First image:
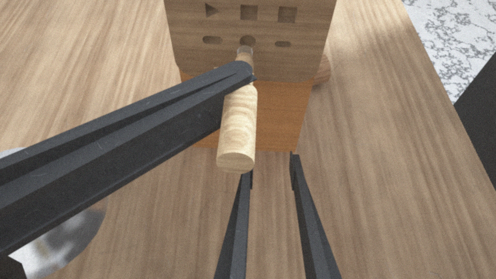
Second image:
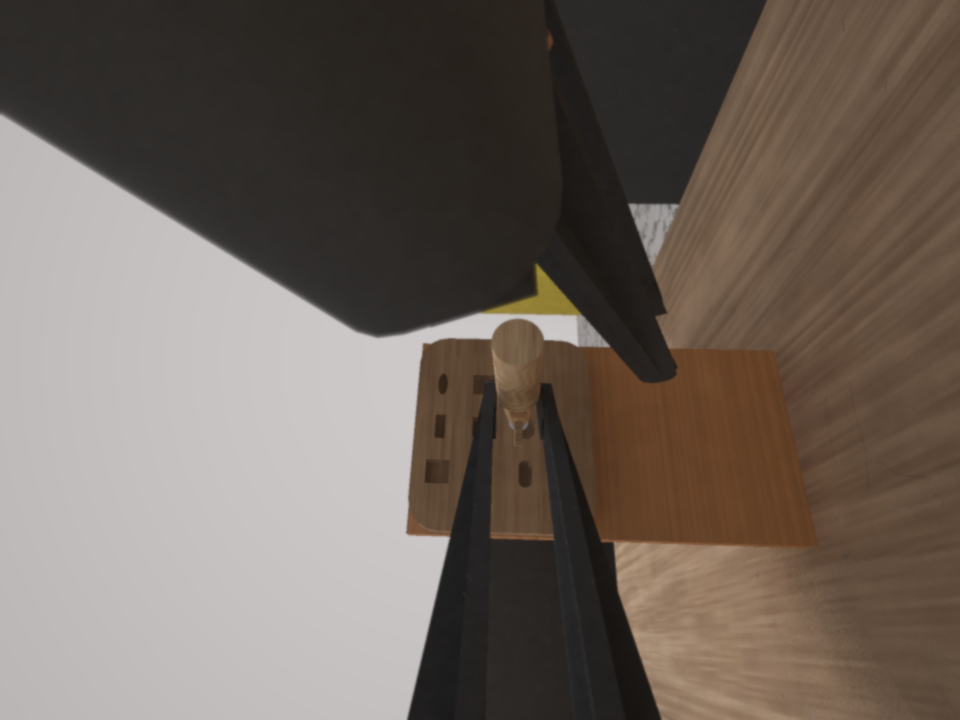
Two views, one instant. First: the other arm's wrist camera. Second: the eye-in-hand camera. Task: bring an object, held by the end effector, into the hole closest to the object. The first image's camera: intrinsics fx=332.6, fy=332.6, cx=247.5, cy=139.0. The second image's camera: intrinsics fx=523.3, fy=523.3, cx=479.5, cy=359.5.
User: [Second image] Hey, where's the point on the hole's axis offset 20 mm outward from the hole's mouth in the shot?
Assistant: (527, 412)

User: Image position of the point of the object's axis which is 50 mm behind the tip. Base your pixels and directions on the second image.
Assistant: (518, 371)

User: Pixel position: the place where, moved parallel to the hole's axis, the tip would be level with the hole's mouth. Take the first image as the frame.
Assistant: (246, 37)

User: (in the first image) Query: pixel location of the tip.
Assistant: (245, 51)

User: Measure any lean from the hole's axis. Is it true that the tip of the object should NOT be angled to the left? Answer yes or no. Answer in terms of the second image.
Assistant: no

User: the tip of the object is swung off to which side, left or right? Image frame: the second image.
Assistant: right

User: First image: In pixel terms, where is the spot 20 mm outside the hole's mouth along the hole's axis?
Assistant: (245, 67)

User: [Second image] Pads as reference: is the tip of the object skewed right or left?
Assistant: right

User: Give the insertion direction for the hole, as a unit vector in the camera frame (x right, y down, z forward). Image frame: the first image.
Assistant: [0.05, -0.81, 0.59]

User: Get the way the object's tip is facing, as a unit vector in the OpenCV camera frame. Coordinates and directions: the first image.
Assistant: [0.05, -0.78, 0.63]

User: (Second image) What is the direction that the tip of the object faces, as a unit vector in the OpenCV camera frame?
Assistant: [0.07, 0.42, 0.90]

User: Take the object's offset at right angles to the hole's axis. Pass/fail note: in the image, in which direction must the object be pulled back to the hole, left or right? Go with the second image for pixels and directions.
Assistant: Right

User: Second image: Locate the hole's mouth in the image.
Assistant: (524, 428)

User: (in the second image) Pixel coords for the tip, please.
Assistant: (518, 421)

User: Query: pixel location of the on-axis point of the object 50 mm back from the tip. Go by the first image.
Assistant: (238, 123)

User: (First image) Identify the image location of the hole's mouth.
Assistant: (247, 42)

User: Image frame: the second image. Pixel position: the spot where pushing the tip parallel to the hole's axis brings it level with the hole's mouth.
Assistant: (517, 430)

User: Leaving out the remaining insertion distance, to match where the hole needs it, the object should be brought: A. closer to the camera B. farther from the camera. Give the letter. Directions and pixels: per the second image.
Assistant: B

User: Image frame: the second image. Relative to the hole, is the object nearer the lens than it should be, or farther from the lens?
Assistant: Nearer

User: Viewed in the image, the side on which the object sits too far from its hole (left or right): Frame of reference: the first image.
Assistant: Left

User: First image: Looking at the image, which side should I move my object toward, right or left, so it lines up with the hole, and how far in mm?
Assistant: Right, 1.1 mm
